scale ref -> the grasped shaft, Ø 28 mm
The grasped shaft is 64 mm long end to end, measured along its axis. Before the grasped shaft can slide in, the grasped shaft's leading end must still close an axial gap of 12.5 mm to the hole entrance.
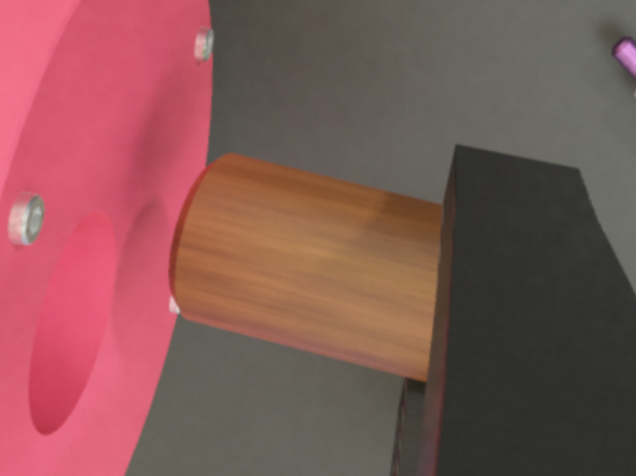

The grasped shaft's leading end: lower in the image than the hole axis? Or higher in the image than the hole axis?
Higher
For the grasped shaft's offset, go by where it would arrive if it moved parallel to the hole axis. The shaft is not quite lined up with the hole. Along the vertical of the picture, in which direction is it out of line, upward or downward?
Upward
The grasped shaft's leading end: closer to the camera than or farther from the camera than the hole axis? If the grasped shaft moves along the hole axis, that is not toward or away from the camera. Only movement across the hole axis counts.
Farther
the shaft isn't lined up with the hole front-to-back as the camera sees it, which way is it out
back, away from the camera
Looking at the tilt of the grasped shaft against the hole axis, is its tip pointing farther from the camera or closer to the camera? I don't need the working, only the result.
Farther
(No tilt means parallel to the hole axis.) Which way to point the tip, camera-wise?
Toward the camera.
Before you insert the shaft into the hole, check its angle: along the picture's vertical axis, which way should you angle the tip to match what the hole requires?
Down
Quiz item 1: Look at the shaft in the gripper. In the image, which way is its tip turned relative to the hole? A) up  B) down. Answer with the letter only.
A
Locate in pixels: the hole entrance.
(76, 321)
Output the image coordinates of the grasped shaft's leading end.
(201, 233)
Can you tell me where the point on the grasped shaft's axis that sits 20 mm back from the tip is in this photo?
(318, 263)
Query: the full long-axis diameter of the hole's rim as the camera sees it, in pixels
231
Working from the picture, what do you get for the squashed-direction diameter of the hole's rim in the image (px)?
67
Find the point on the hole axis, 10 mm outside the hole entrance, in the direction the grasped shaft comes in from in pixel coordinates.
(143, 334)
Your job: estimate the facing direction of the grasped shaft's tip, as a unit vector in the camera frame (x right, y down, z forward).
[-0.97, -0.24, 0.10]
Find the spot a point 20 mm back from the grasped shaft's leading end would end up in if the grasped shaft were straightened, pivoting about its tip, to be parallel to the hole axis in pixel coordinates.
(322, 257)
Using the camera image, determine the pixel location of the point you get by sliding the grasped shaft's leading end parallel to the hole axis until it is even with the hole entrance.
(124, 218)
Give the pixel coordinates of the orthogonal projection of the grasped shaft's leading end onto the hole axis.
(160, 337)
